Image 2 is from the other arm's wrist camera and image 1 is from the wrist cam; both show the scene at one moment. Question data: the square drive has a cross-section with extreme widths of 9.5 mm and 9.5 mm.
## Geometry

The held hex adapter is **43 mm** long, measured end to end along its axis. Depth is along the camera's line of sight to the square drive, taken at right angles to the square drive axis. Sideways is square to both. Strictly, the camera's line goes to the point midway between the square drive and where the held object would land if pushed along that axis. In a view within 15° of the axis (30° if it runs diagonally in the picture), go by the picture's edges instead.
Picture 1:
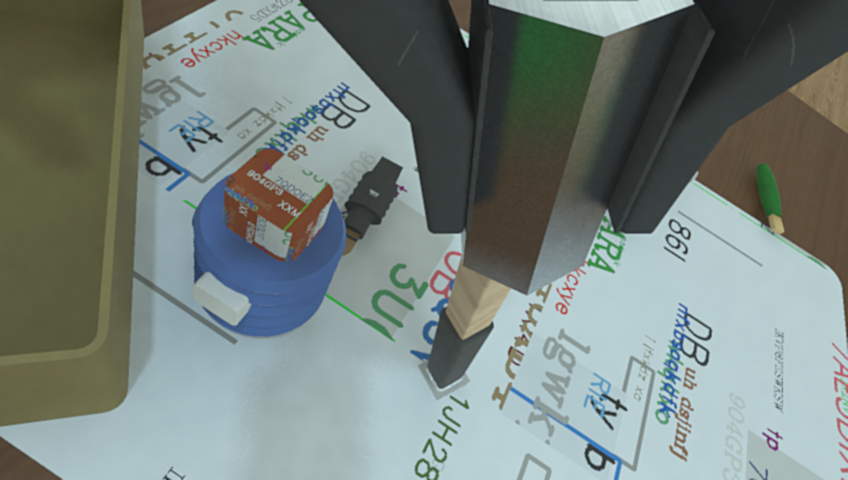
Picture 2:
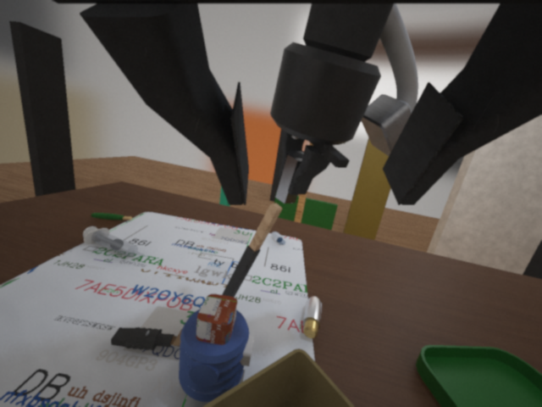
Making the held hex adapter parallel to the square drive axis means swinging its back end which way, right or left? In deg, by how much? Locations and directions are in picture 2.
right, 9 deg

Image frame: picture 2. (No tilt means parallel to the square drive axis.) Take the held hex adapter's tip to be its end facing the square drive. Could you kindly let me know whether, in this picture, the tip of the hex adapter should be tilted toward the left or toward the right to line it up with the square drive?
The tip should be tilted toward the left.

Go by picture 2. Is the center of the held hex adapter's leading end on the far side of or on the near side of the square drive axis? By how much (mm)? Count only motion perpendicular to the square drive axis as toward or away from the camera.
far side, 3.4 mm

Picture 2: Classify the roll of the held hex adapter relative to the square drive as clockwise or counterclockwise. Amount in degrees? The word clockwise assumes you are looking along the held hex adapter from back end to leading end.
clockwise, 29 deg

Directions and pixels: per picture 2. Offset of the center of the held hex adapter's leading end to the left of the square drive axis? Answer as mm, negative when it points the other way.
-3.7

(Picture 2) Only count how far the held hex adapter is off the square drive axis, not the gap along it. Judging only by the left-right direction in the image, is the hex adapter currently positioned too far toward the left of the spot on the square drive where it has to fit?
No

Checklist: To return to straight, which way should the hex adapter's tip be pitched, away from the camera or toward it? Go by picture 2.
The tip should be pitched 10° toward the camera.

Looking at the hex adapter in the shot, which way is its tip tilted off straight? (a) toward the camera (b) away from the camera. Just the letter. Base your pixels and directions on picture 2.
b
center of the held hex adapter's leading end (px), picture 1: (518, 239)
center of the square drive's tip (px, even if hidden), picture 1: (502, 237)
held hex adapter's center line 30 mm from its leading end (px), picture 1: (554, 86)
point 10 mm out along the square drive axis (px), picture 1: (512, 213)
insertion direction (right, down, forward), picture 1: [-0.04, 0.42, 0.91]
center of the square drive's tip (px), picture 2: (276, 205)
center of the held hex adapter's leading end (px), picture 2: (286, 197)
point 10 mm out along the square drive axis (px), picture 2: (281, 197)
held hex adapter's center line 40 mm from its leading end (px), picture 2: (298, 159)
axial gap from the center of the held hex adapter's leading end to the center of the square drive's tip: 10.5 mm
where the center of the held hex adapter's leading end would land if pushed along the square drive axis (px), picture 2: (281, 206)
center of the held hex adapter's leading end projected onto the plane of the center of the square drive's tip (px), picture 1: (506, 262)

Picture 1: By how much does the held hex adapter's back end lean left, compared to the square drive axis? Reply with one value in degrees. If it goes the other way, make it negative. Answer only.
+8

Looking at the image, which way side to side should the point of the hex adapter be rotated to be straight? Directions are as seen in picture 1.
Left
